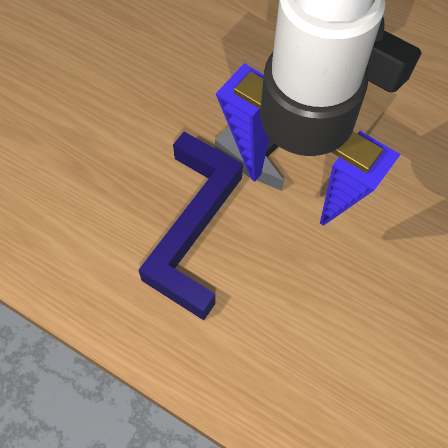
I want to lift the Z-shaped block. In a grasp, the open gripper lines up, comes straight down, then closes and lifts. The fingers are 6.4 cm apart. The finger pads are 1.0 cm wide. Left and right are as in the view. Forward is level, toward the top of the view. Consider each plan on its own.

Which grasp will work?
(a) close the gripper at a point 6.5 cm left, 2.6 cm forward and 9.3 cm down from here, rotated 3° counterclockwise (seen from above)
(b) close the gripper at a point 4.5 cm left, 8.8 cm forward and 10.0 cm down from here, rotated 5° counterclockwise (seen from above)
(a)
